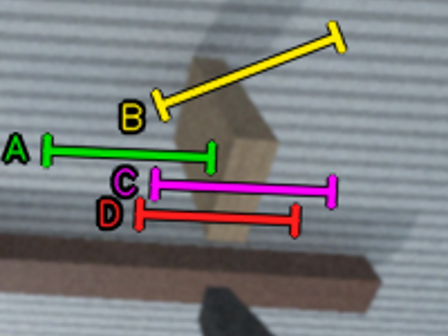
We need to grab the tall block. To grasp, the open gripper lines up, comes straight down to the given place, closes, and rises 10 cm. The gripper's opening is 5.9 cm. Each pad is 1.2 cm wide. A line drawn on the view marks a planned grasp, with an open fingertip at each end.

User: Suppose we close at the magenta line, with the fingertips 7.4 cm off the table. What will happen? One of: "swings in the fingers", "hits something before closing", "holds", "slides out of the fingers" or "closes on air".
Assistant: holds
